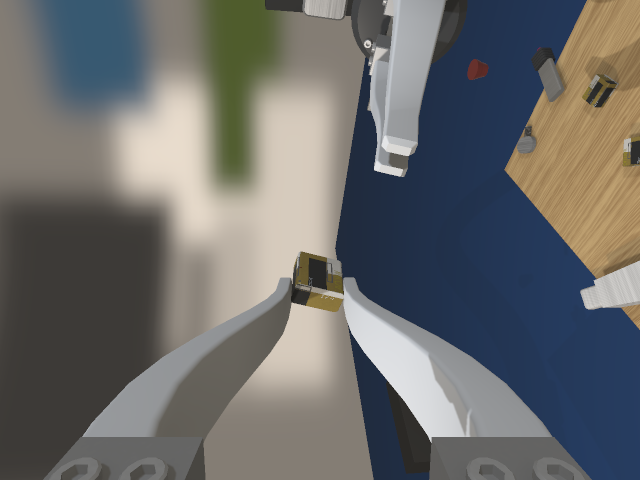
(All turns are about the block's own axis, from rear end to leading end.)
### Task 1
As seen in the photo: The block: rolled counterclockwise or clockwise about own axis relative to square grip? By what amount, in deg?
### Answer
clockwise, 17 degrees
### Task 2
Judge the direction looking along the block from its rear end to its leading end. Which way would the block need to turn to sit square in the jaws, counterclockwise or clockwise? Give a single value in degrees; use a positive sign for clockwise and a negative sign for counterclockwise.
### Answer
-17
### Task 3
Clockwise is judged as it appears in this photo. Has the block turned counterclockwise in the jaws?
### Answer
no
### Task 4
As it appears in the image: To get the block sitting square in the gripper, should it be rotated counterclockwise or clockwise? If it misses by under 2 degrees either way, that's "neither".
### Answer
counterclockwise
